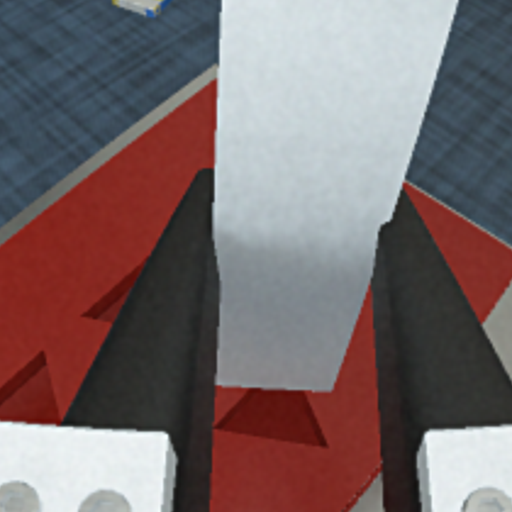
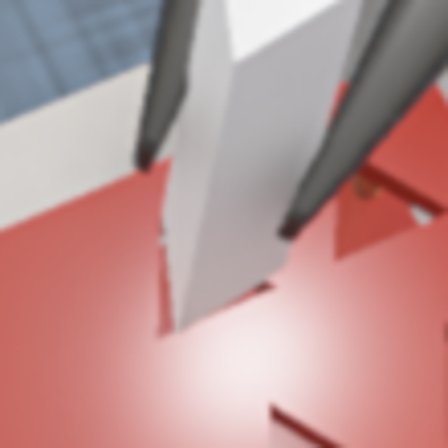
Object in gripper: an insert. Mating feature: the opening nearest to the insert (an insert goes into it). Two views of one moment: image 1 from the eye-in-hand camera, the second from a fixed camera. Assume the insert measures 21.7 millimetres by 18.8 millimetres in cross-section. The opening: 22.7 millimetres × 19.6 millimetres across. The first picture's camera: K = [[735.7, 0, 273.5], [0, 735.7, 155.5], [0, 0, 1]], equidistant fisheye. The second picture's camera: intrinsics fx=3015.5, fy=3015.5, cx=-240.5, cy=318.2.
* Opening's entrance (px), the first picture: (276, 408)
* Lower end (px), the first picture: (271, 357)
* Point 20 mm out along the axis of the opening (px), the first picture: (282, 365)
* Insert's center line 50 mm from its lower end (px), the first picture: (302, 175)
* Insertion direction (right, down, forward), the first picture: [-0.05, 0.66, 0.75]
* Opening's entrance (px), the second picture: (199, 281)
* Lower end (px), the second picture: (208, 272)
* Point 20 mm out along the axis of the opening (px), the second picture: (215, 228)
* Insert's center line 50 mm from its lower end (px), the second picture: (240, 132)
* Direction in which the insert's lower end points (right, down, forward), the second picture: [0.04, 0.39, 0.92]
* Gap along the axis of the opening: 13.6 mm
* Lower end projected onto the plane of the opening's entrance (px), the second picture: (197, 307)
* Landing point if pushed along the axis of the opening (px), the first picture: (267, 386)
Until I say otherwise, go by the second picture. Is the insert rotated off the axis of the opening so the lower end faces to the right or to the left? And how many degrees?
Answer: Right, 2°
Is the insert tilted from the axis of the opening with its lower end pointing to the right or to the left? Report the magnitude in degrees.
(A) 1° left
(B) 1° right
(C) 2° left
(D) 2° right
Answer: D
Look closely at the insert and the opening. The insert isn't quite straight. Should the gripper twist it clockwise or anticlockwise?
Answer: clockwise
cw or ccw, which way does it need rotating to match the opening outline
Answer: cw
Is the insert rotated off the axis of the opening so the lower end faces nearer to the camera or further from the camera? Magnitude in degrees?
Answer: Further, 2°
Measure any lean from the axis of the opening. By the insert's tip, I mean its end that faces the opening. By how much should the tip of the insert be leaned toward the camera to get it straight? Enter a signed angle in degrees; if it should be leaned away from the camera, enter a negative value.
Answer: 2°
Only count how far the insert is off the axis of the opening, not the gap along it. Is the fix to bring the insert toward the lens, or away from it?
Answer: Away from the lens, 4.7 mm.
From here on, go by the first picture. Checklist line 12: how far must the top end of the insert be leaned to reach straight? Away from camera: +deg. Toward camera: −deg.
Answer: -2°
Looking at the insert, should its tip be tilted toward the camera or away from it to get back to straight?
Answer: away
